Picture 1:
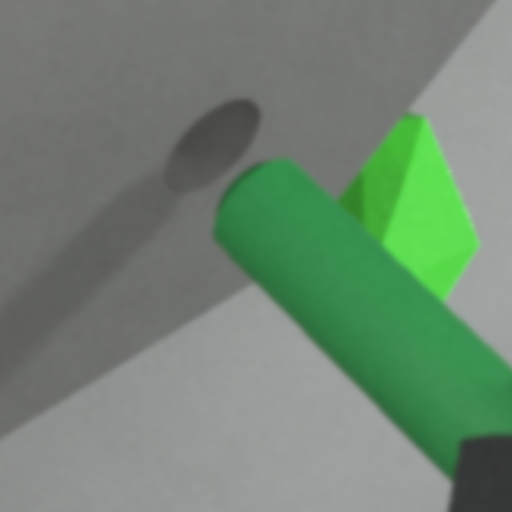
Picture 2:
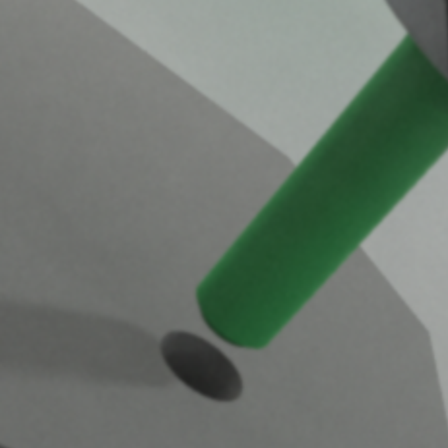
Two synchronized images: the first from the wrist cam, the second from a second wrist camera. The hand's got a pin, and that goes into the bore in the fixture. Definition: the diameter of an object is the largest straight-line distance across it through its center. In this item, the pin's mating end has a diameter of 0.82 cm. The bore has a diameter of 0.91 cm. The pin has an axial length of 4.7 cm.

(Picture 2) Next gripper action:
Tilt the pin's tail end 2° to the left, pivoting on its leading end. Move the pin 0.8 mm to the right. Then slide it straight in.
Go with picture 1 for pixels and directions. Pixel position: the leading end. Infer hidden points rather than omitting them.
[245, 191]
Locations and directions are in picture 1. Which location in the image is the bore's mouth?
[213, 145]
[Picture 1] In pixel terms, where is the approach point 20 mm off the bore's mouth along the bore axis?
[373, 314]
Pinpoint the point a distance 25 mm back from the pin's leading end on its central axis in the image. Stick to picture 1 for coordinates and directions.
[470, 412]
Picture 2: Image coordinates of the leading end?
[225, 324]
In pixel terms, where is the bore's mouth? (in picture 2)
[202, 366]
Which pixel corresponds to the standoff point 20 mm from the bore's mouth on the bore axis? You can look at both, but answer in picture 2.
[324, 214]
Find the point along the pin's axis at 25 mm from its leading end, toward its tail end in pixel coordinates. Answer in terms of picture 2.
[401, 123]
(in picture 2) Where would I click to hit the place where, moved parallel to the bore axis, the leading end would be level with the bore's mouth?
[195, 361]
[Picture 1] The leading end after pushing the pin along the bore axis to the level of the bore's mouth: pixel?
[205, 149]
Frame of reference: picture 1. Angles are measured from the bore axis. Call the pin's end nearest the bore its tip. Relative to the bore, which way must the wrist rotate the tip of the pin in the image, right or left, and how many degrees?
Right, 2 degrees
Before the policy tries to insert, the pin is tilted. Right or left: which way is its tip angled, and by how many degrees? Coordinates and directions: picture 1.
Left, 2 degrees
